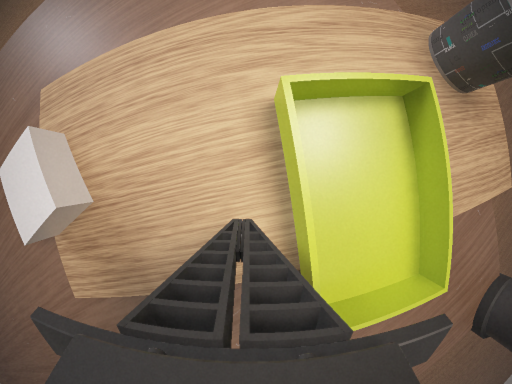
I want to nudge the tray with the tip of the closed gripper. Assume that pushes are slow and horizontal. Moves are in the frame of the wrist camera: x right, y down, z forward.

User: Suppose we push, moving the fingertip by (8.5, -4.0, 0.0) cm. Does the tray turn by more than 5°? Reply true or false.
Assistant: true
